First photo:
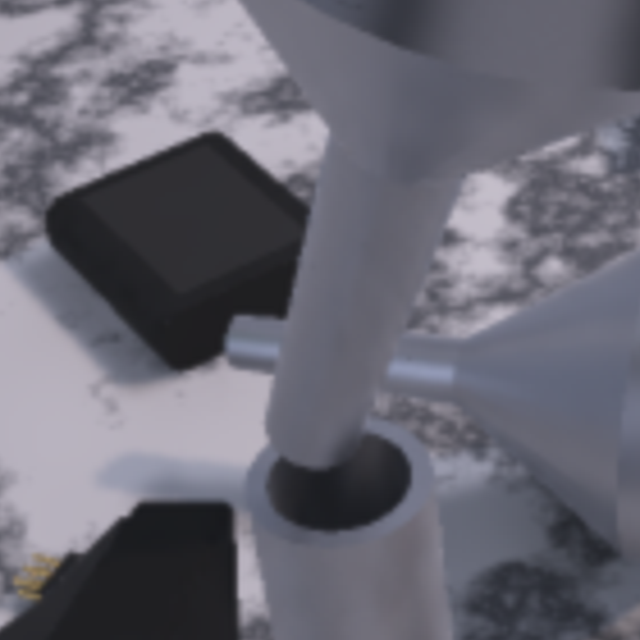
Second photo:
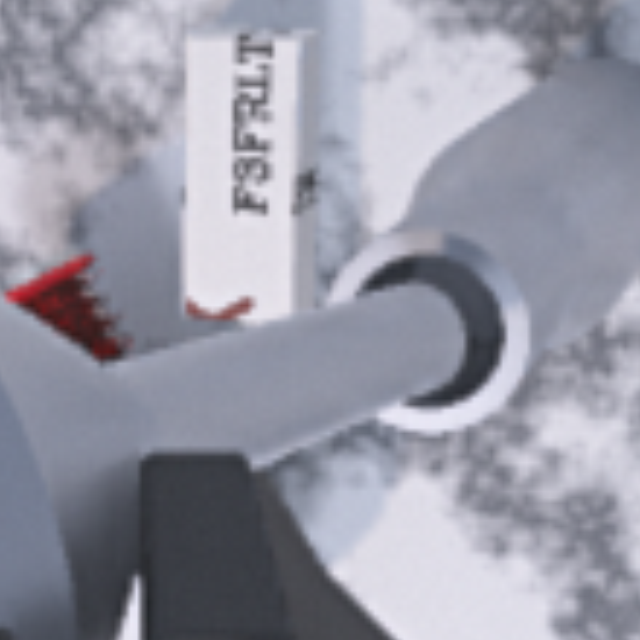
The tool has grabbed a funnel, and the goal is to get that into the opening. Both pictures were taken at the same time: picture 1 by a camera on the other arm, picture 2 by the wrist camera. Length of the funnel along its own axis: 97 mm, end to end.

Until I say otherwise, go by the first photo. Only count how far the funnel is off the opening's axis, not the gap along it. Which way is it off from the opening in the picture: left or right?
Left
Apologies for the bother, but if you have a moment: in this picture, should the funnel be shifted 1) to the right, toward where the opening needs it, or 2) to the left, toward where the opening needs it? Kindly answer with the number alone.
1
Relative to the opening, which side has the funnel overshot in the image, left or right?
Left
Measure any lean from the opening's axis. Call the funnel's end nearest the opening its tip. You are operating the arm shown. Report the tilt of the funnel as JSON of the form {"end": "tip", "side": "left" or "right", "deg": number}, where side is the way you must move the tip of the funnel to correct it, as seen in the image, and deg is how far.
{"end": "tip", "side": "right", "deg": 16}
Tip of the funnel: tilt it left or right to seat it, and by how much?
Right by 16°
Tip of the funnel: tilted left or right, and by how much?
Left by 16°
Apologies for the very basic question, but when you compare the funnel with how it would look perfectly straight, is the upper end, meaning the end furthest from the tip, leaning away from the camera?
No
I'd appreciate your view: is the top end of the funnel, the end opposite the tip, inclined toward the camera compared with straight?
Yes
